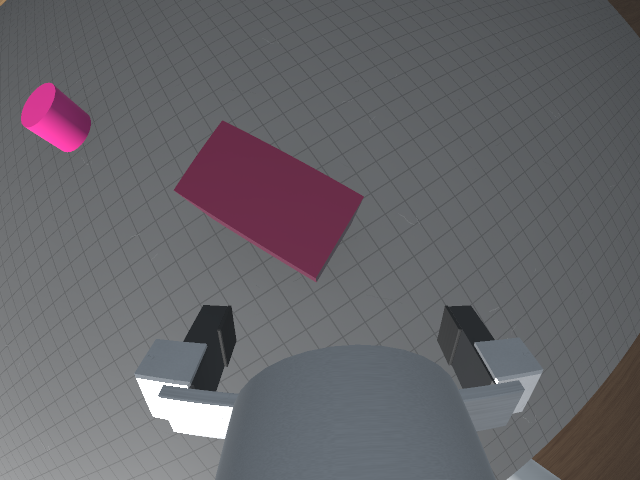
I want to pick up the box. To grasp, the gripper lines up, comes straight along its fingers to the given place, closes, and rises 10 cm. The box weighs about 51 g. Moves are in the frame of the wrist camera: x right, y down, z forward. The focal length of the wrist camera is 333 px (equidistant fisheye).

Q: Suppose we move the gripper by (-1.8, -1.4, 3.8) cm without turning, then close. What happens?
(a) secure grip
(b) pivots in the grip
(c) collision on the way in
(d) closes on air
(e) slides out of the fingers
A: e

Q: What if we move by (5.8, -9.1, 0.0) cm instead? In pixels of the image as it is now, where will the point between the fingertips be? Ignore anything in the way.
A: (455, 135)

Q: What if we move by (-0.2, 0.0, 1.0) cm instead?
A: (333, 321)

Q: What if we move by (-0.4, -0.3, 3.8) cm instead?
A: (328, 303)

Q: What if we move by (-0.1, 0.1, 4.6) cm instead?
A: (334, 307)

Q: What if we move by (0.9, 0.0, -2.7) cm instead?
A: (367, 343)

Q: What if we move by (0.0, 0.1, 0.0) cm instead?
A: (339, 328)
